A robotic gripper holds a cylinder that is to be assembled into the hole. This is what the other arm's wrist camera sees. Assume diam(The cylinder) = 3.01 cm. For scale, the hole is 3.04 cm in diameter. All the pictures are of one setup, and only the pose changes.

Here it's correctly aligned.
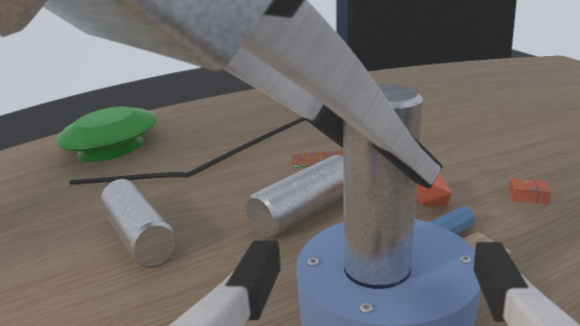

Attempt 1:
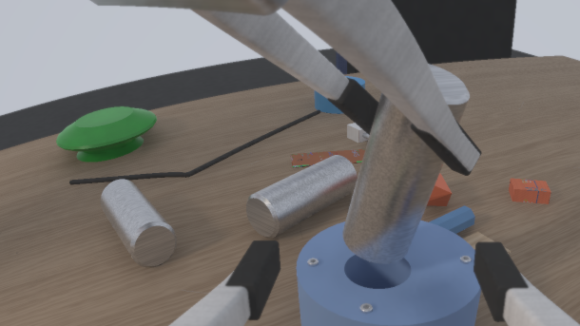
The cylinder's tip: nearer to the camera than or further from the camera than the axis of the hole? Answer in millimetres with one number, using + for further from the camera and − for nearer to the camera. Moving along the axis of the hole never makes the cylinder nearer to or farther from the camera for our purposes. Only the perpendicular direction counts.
2

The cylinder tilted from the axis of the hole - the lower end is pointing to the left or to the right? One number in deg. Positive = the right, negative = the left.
-13

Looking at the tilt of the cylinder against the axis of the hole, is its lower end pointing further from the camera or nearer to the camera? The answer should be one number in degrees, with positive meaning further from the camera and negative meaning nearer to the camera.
10

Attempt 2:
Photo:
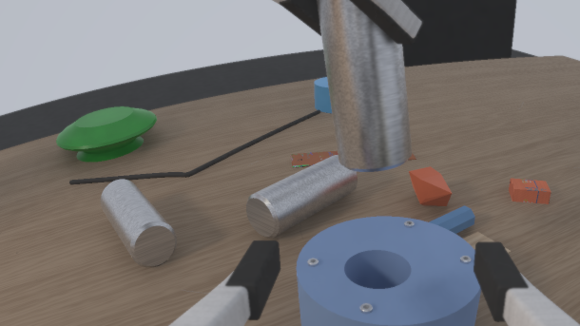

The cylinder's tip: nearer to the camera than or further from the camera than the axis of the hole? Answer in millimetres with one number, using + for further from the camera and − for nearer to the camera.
5

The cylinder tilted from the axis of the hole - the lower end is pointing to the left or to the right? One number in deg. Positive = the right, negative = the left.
8

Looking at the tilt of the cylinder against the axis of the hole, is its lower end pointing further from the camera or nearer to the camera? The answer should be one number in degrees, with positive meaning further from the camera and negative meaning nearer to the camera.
-4

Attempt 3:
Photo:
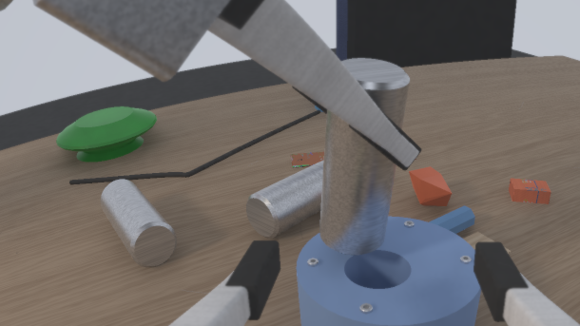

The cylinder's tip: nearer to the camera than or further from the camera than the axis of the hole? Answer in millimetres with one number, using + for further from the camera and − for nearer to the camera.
12

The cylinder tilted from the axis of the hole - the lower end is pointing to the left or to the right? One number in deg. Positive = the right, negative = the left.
-5

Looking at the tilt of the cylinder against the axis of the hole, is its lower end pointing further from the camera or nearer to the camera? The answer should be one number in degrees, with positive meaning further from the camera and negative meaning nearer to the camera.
7

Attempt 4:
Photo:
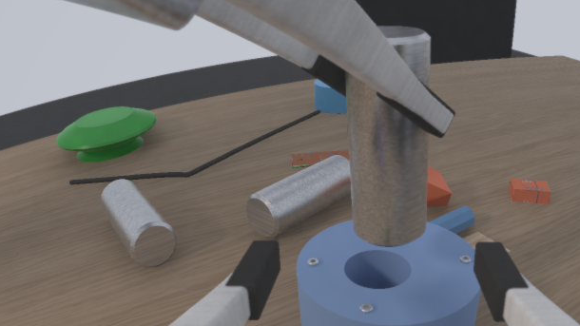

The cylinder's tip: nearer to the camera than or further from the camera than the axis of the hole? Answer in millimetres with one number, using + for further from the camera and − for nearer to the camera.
-7

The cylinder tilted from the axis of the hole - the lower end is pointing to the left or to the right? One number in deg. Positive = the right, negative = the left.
3

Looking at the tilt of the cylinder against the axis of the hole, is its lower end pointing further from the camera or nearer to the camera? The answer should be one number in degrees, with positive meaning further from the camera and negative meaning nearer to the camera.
1
